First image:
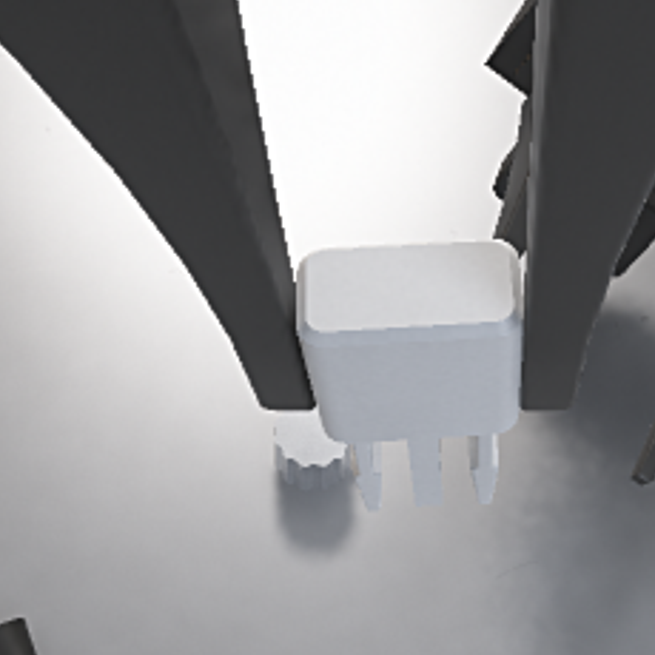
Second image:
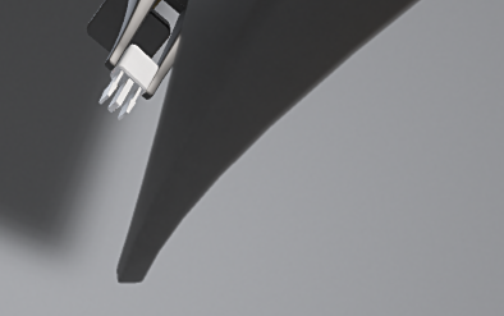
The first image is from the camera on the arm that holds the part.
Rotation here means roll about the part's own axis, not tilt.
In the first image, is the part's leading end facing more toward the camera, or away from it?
away
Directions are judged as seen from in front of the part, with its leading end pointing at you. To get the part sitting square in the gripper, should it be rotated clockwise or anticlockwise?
anticlockwise
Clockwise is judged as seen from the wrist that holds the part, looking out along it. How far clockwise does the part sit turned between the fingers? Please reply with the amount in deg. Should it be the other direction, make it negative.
-4
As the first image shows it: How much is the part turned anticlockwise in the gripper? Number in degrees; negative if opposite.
4
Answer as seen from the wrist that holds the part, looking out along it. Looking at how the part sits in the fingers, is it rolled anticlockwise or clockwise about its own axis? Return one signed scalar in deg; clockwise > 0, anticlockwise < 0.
-4
